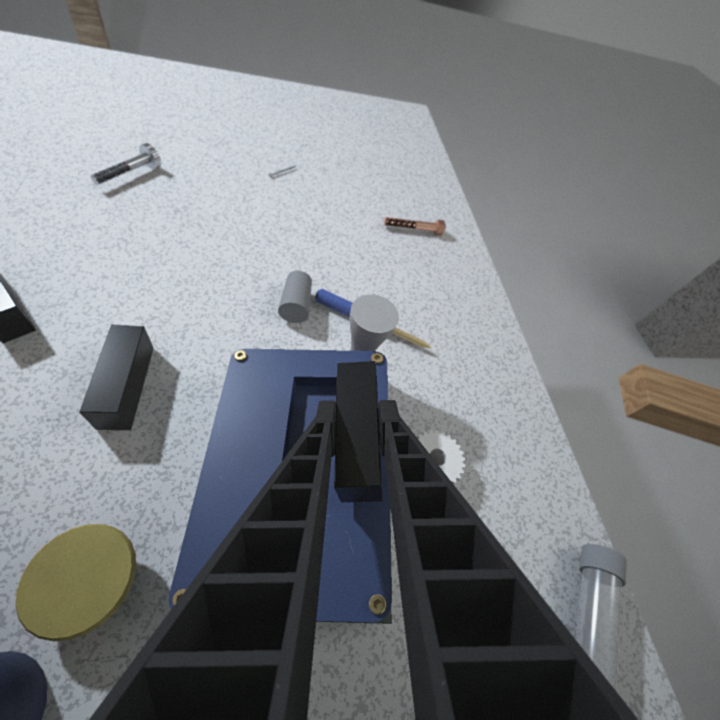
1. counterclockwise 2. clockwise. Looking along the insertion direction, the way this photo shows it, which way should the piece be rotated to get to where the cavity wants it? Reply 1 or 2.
2

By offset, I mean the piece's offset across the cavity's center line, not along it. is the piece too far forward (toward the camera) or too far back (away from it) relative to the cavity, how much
too far forward, 10.3 mm

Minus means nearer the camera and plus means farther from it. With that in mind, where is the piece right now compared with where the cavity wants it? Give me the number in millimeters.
-10.3 mm

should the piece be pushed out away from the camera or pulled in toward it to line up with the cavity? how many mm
pushed out away from the camera, 10.3 mm

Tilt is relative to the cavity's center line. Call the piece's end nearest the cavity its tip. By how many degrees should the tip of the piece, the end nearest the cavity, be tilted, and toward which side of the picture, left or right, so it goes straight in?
4.3° to the left

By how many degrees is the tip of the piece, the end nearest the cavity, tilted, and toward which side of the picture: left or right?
4.3° to the right

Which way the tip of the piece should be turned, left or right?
It should be turned to the left.

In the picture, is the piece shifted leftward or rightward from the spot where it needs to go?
It's shifted rightward.
